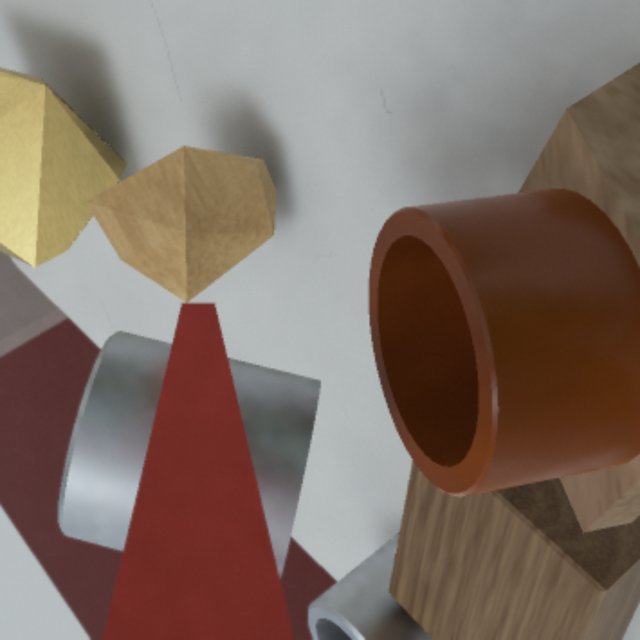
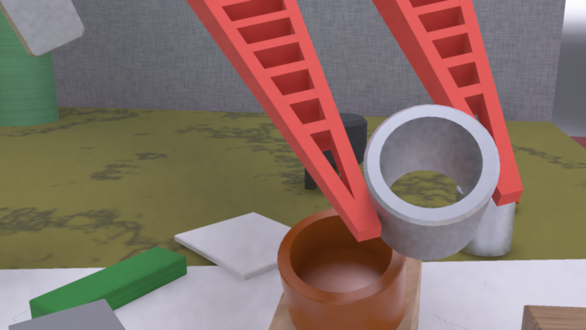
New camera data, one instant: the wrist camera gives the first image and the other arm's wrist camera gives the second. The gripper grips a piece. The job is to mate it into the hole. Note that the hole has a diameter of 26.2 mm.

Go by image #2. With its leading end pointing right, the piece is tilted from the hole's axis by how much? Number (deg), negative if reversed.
1
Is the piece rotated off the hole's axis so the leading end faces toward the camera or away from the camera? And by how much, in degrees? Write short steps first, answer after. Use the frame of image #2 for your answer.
If it were straight, the piece would be seen about 47° from end-on
It's seen about 19° from end-on
Its tail end leans 47 - 19 = 28° toward the camera, so its leading end points away from the camera
So: Away, 28°
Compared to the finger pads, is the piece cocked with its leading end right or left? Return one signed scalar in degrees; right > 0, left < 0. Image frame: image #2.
9
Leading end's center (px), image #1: [298, 483]
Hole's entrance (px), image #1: [423, 349]
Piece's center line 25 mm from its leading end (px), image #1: [102, 432]
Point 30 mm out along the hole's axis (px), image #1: [168, 390]
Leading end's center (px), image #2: [424, 207]
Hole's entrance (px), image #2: [340, 250]
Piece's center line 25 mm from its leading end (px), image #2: [429, 164]
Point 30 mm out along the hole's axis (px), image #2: [328, 157]
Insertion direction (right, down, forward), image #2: [0.14, 0.77, 0.62]
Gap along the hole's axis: 12.7 mm
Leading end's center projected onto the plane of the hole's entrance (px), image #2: [424, 244]
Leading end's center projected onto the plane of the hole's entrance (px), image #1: [394, 466]
